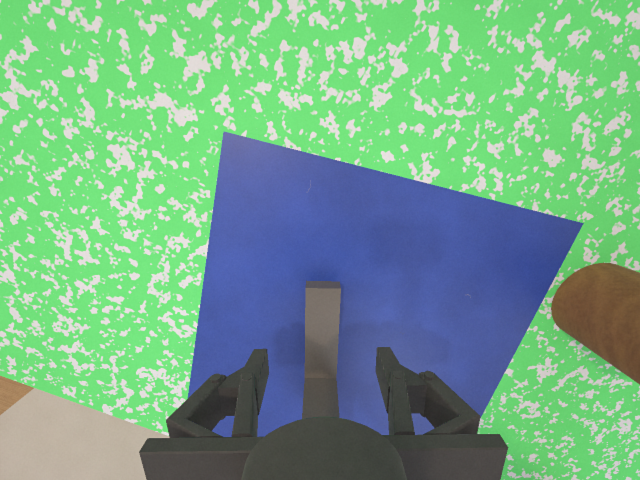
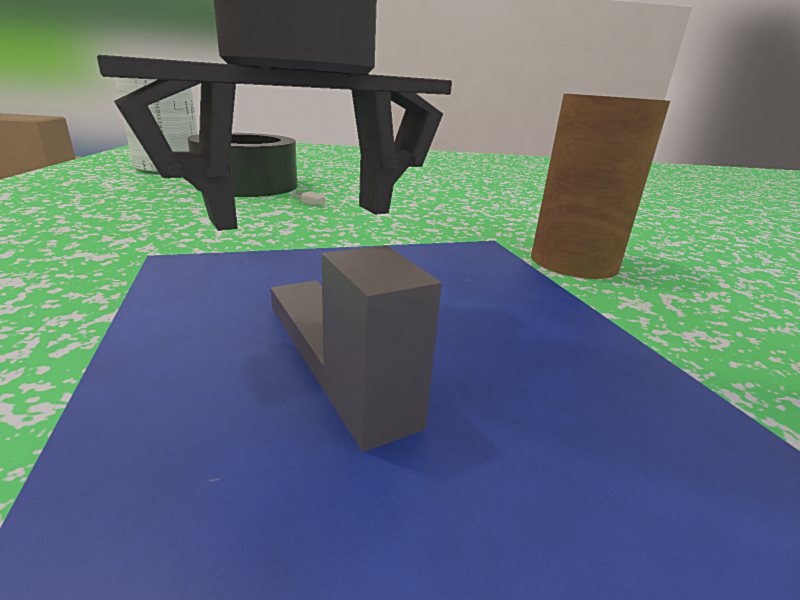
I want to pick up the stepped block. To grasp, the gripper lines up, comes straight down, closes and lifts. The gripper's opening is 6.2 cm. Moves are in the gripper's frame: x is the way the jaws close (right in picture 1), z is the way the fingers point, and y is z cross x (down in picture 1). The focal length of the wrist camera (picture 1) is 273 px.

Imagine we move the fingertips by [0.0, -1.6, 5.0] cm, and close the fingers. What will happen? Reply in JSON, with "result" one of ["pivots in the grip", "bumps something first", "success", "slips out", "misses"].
{"result": "success"}

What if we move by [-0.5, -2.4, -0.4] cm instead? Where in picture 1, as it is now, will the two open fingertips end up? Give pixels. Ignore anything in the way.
[254, 330] and [370, 329]

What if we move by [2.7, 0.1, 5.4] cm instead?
[316, 311] and [397, 310]
